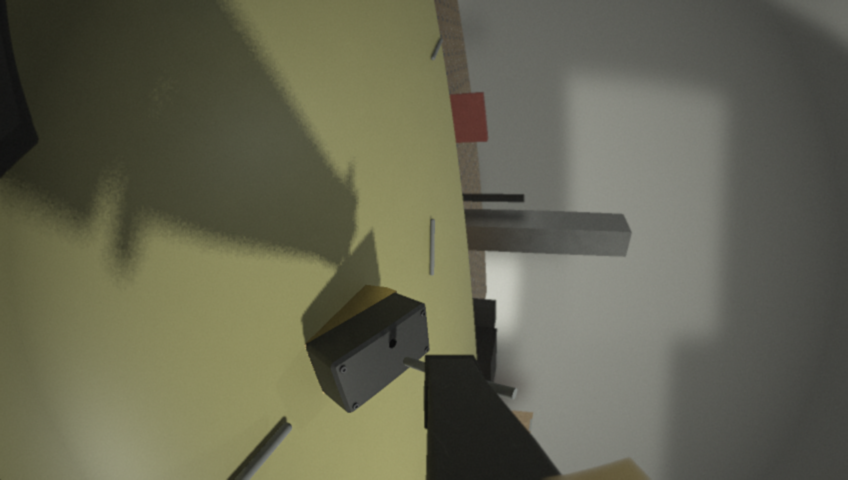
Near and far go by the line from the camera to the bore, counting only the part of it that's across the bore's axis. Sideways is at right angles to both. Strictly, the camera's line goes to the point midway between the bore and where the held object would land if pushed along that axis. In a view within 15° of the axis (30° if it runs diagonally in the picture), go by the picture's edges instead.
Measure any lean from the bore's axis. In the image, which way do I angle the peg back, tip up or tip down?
Tip up
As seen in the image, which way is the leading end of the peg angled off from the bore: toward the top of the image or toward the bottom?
bottom
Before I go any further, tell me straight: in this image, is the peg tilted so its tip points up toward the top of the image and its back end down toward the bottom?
No
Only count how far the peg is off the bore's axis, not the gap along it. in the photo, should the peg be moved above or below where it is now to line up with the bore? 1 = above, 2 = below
1
